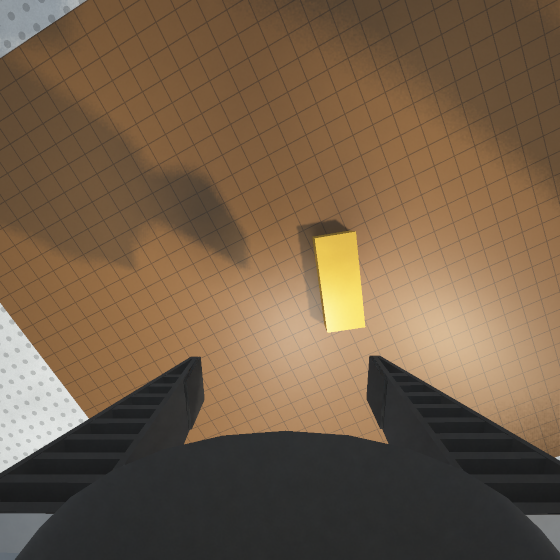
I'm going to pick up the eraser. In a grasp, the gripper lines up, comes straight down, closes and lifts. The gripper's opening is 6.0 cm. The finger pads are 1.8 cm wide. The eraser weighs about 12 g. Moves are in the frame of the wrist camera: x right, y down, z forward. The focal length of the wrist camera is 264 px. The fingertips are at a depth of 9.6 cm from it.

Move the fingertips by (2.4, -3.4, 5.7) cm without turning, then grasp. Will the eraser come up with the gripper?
Yes.

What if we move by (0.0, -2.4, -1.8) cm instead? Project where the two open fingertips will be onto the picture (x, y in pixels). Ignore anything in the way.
(185, 321) and (387, 320)

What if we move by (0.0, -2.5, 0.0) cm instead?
(203, 310) and (367, 308)
